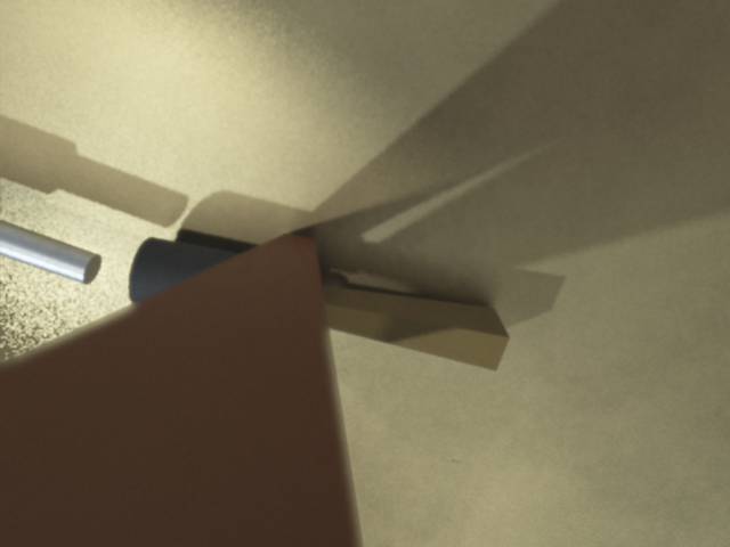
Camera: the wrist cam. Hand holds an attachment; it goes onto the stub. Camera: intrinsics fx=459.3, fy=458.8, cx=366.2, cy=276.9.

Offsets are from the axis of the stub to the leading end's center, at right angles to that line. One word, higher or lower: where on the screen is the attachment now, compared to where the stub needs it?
higher

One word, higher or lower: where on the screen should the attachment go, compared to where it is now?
lower

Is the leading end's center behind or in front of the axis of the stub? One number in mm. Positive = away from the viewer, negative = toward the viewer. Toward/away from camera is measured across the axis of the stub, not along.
1.9

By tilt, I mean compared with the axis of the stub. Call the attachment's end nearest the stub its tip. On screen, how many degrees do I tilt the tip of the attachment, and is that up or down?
9°, up

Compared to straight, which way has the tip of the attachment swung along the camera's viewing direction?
Away from the camera

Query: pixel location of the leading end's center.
(144, 271)

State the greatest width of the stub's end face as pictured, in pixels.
33

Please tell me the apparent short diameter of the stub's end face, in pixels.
14

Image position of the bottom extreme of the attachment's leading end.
(135, 307)

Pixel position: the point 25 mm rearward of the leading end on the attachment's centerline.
(269, 295)

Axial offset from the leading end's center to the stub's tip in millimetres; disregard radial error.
8.3 mm

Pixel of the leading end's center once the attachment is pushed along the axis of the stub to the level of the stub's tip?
(102, 257)
